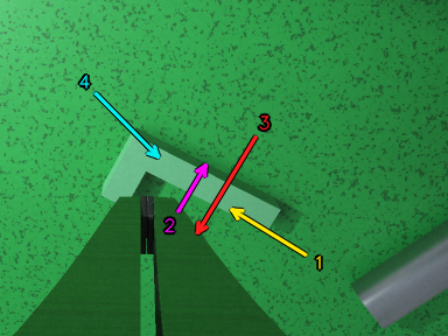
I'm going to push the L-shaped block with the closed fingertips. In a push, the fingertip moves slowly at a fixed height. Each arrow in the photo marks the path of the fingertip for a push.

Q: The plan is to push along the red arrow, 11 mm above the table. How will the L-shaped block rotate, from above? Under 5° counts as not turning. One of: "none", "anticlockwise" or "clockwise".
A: clockwise
